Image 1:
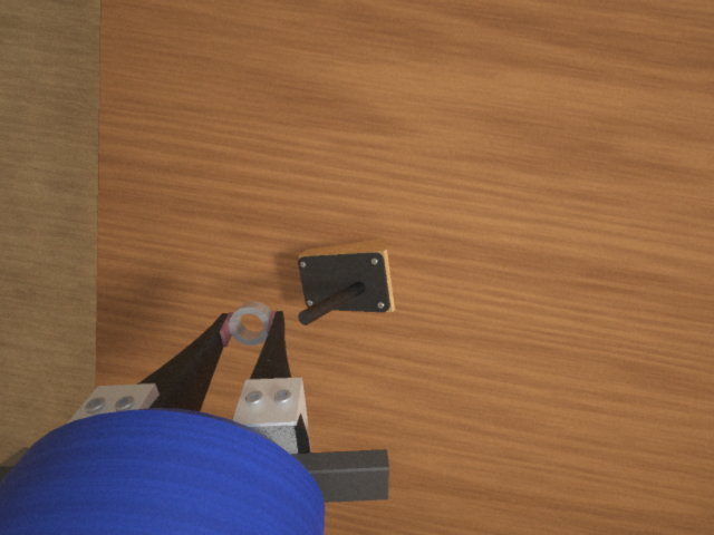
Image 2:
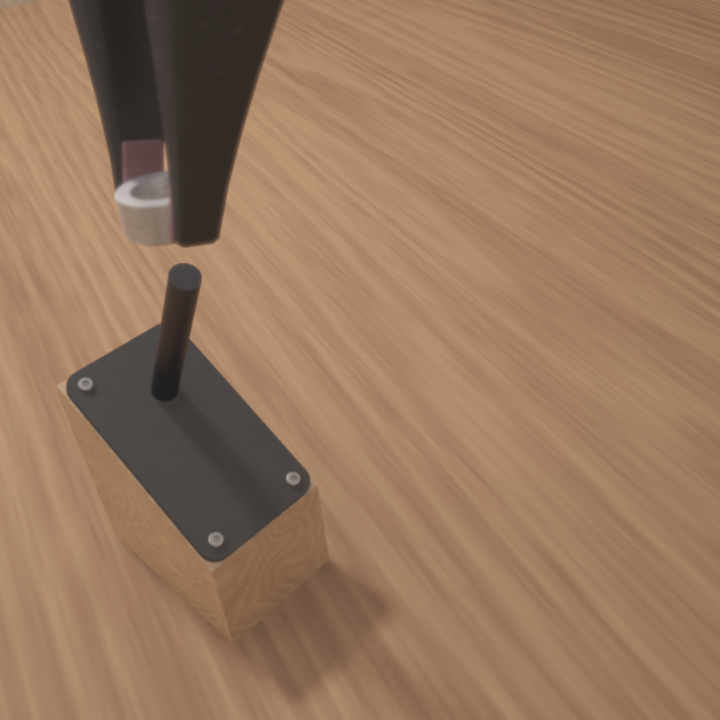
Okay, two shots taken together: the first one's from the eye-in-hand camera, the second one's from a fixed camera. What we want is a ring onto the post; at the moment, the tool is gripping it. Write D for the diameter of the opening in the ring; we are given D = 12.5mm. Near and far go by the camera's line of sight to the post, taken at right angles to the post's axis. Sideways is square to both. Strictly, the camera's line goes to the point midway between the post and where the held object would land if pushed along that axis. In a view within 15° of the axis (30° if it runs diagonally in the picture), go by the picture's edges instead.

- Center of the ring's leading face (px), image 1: [254, 319]
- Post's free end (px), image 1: [303, 318]
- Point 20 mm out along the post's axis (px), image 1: [278, 332]
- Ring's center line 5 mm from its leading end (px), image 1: [251, 323]
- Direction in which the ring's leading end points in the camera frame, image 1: [-0.03, -0.24, 0.97]
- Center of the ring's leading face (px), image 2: [169, 226]
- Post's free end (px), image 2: [185, 276]
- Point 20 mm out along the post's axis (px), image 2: [194, 225]
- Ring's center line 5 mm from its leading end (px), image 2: [164, 204]
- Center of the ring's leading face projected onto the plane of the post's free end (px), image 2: [158, 305]
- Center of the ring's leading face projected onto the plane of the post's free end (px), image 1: [296, 299]
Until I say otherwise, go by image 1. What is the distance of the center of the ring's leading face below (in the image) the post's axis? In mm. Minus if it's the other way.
-10.9
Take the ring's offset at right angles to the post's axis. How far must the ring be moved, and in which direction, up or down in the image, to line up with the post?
10.9 mm down
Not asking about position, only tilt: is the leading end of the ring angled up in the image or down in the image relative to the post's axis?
Up
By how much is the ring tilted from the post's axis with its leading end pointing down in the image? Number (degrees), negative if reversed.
-15
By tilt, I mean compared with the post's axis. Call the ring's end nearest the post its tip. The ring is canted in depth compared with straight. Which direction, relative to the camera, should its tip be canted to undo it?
Toward the camera
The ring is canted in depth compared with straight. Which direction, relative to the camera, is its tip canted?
Away from the camera
